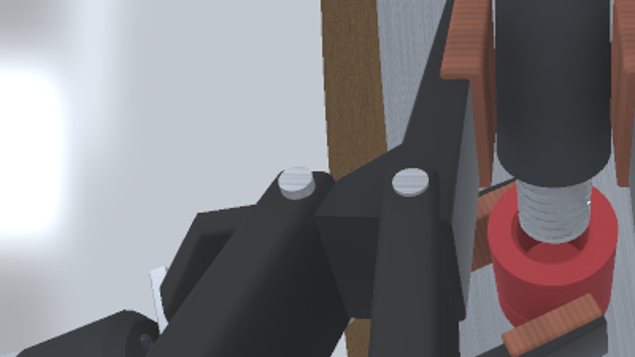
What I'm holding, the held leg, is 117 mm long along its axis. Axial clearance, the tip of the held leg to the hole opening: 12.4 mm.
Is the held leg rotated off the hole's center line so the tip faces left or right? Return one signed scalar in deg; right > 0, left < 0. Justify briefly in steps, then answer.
Tip at [554, 218]
50 mm back along its center line: [552, 24]
If it were straight, that would be at [551, 58]
The difference has a component of 2.7 px right
At about 5.84 px/mm, that's 2.7 / 5.84 = 0.5 mm
Its rear end leans asin(0.5 / 50) = 1° that way, so its tip points left
So: -1
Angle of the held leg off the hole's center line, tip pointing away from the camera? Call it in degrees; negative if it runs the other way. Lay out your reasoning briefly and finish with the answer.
Tip at [554, 218]
50 mm back along its center line: [552, 24]
If it were straight, that would be at [551, 58]
The difference has a component of 37.7 px away from the camera
At about 4.09 px/mm, that's 37.7 / 4.09 = 9.2 mm
Its rear end leans asin(9.2 / 50) = 11° that way, so its tip points toward the camera
So: -11
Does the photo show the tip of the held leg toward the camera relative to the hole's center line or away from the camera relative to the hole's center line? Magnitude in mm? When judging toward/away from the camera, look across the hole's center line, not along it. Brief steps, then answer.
Tip at [554, 218], hole at [552, 227]
Gap along the axis ≈ 12.4 mm
Pushed straight in, it lands at [555, 246]
Its miss has a component of 18.4 px toward the camera
Scale that way ≈ 3.66 px/mm
Offset = 18.4 / 3.66 = 5.0 mm
So: Toward, 5.0 mm
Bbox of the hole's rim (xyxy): [516, 197, 589, 259]
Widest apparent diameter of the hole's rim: 74 px
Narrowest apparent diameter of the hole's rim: 62 px
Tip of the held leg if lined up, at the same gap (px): [552, 199]
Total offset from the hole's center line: 5.0 mm
